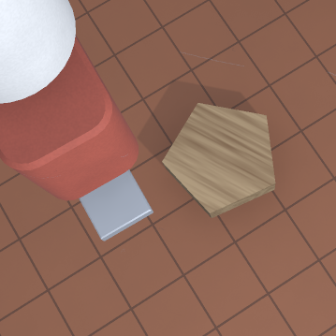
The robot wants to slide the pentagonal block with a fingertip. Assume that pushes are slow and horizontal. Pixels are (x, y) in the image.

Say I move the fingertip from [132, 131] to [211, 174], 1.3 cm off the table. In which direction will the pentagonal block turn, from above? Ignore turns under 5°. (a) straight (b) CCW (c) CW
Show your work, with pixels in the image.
In the image, it goes mostly right.
The center of mass is at [222, 158].
The push's line passes below the center of mass.
Pushing right, below the center of mass, turns it counterclockwise.
Answer: b
